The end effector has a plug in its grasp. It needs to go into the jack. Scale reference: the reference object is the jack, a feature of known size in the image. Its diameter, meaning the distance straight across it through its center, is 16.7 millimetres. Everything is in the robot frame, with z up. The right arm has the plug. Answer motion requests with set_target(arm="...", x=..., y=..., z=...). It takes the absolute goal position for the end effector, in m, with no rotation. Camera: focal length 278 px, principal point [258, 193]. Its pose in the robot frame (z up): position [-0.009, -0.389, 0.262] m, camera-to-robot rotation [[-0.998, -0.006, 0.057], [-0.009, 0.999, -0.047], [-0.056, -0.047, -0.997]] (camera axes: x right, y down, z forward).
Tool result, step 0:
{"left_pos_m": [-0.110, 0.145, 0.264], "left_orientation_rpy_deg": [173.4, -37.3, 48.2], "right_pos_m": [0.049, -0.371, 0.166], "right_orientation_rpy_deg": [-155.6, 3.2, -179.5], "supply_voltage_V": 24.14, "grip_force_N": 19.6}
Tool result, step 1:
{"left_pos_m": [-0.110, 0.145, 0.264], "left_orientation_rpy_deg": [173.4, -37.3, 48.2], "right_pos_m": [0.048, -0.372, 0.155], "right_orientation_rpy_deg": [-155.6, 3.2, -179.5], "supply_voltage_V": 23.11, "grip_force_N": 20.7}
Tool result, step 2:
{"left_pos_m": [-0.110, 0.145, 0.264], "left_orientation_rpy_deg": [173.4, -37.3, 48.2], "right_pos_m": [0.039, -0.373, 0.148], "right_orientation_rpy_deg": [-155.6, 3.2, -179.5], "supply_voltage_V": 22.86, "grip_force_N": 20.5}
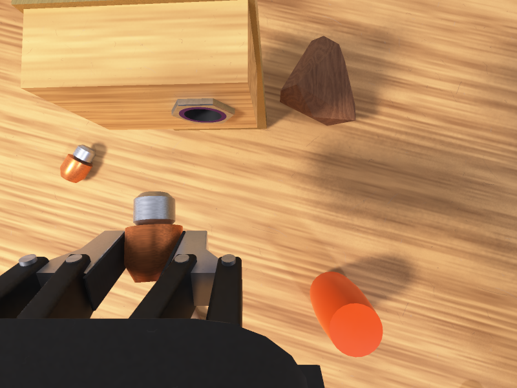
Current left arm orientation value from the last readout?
[173.4, -37.3, 48.2]
